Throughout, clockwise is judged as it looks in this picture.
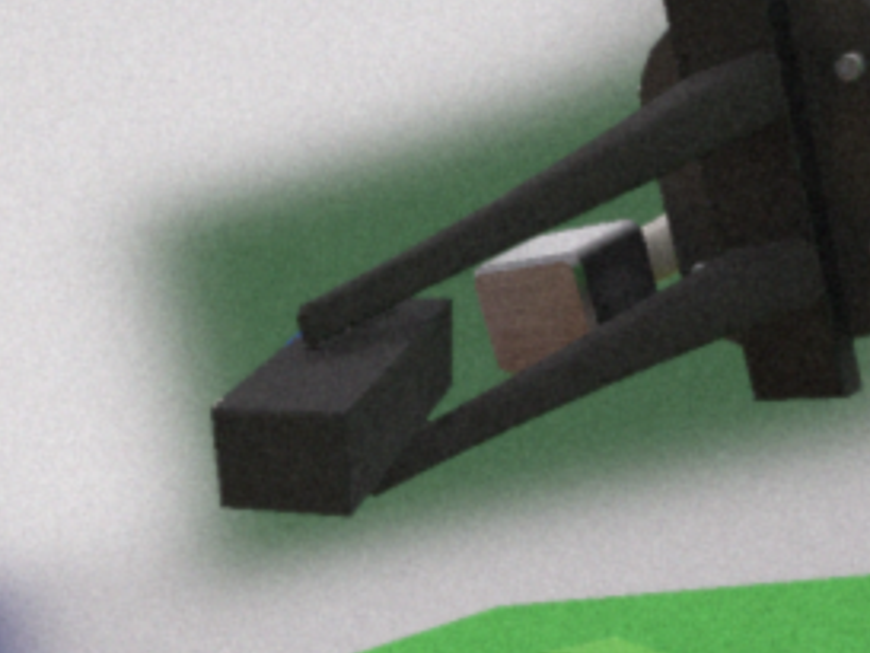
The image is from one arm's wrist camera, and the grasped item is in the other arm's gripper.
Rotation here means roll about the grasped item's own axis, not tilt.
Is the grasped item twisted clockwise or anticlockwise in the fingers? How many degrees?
Clockwise, 17 degrees
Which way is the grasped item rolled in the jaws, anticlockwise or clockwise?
Clockwise
